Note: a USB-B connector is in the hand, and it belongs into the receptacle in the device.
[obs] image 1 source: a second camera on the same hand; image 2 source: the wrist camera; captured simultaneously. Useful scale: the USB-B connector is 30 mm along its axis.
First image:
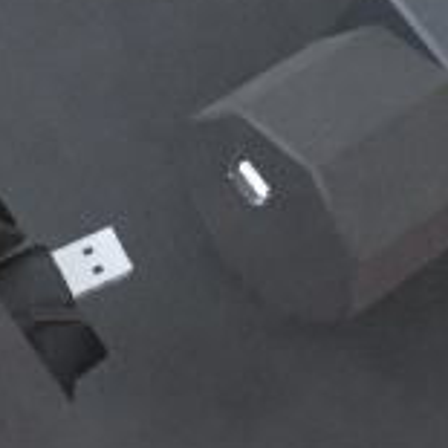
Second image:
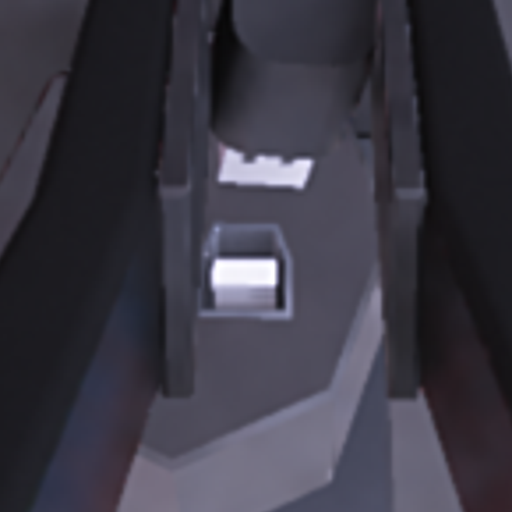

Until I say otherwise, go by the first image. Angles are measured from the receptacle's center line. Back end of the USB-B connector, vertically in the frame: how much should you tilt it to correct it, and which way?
8°, down
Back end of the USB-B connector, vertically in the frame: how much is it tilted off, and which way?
8°, up
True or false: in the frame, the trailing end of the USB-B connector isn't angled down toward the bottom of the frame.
True
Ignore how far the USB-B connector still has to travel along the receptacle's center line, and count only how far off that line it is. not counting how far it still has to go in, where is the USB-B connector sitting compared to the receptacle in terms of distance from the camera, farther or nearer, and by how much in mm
farther, 2.5 mm
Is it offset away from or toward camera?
Away
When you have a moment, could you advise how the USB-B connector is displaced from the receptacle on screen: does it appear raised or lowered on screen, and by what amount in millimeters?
Raised, 1.7 mm
